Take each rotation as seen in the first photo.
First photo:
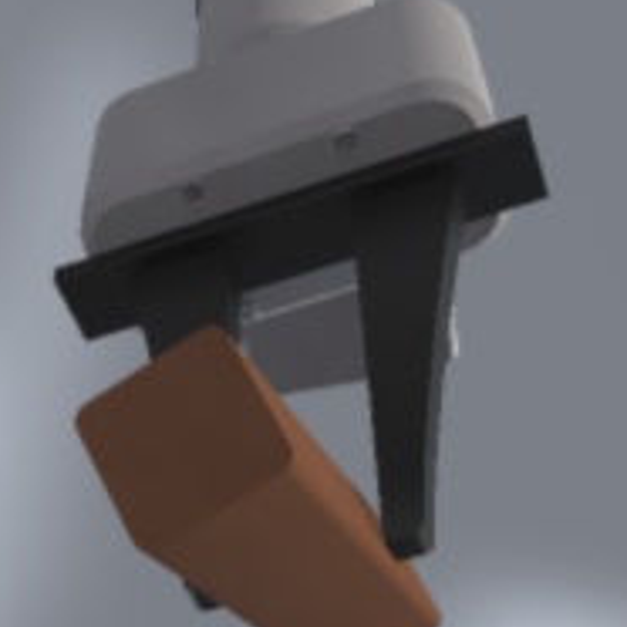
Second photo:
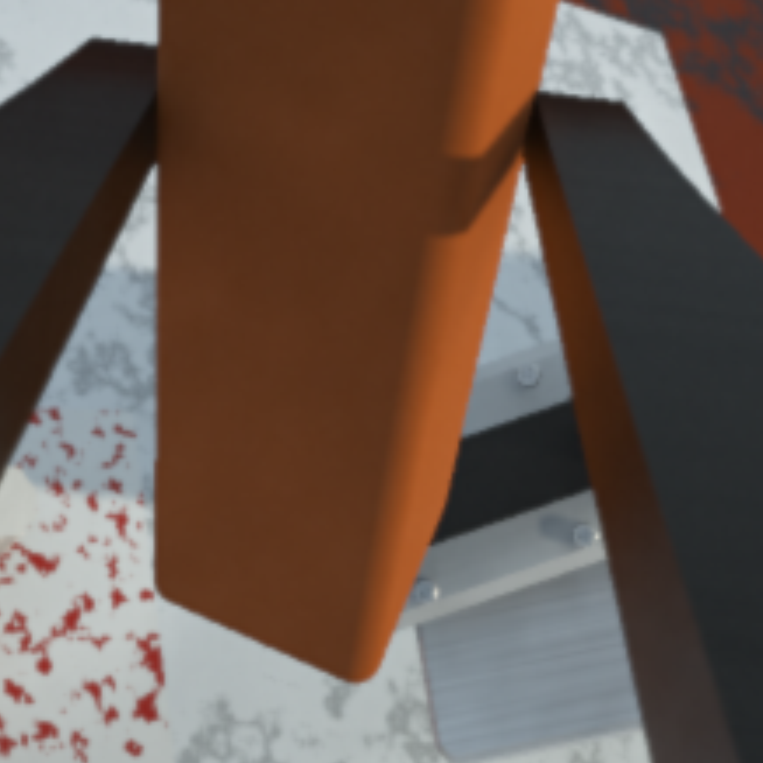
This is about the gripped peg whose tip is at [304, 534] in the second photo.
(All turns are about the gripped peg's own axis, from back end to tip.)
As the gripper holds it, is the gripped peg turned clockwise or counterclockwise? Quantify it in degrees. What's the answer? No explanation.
17° counterclockwise

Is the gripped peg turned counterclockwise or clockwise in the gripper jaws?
counterclockwise
